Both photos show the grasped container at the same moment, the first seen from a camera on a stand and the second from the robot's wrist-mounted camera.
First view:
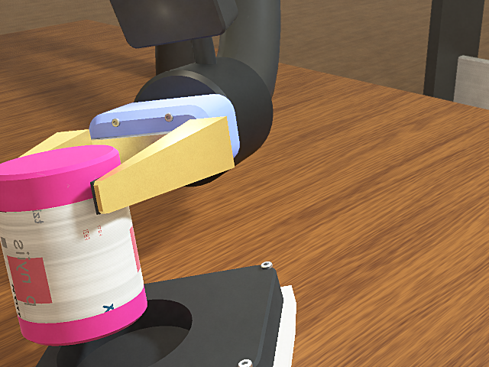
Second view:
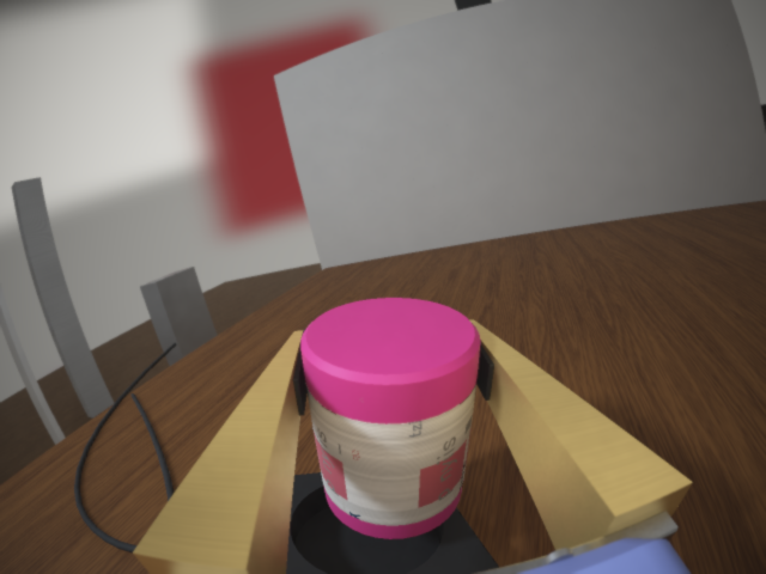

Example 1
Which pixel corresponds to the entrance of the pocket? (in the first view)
[124, 337]

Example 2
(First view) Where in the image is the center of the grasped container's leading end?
[85, 319]

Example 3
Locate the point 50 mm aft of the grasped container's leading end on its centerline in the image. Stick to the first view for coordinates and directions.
[65, 221]

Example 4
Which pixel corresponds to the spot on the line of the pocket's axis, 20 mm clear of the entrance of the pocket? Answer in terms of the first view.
[112, 302]

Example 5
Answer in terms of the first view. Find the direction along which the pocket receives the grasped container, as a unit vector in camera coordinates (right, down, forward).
[0.25, 0.90, 0.35]

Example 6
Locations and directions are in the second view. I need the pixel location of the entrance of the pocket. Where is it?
[366, 522]

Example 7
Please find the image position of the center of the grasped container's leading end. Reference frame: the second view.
[393, 486]

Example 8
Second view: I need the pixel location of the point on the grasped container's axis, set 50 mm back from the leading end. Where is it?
[391, 400]

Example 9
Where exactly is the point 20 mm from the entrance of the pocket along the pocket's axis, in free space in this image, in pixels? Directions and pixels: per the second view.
[366, 491]

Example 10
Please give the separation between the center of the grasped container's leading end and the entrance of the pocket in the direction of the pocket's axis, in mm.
16 mm

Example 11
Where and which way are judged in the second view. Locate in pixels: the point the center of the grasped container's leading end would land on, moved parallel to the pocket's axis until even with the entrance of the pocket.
[392, 510]

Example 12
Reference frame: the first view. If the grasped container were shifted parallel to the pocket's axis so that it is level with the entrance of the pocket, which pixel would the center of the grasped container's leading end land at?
[96, 346]

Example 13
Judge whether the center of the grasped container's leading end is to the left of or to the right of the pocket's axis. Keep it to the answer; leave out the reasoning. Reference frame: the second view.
right

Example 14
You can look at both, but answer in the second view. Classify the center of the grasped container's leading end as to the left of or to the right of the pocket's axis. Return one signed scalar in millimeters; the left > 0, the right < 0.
-12

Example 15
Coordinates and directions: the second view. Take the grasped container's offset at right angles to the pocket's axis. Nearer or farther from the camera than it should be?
farther

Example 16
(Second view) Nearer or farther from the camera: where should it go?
nearer

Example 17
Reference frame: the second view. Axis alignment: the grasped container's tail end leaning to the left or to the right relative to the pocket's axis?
left

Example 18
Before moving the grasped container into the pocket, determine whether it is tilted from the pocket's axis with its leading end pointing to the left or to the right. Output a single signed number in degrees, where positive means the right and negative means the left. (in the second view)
2

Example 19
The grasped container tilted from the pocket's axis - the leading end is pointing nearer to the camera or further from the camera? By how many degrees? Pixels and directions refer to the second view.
further, 10 deg

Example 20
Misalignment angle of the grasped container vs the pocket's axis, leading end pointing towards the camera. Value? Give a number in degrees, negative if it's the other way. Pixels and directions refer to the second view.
-10
